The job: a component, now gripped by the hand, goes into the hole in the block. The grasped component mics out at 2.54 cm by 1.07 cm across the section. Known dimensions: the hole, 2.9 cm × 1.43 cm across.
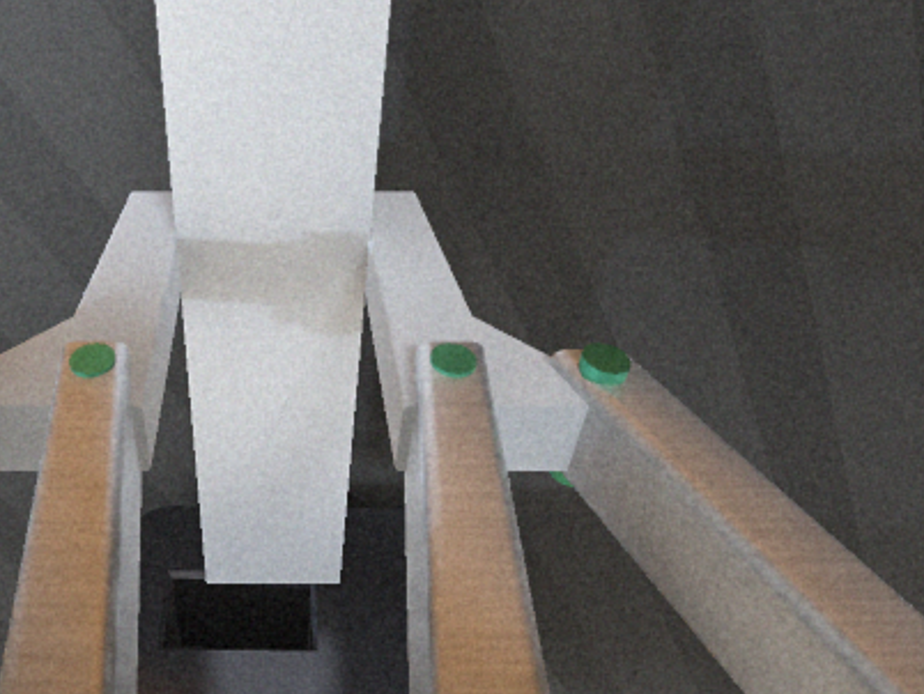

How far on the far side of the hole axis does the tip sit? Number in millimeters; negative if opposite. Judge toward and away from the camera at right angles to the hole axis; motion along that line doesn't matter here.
4
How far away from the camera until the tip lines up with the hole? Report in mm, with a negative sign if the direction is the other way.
-4
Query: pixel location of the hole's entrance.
[239, 609]
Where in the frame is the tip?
[272, 562]
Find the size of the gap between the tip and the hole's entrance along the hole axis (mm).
10 mm
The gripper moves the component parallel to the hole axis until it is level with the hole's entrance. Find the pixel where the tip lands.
[272, 589]
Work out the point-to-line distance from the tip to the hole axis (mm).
8 mm
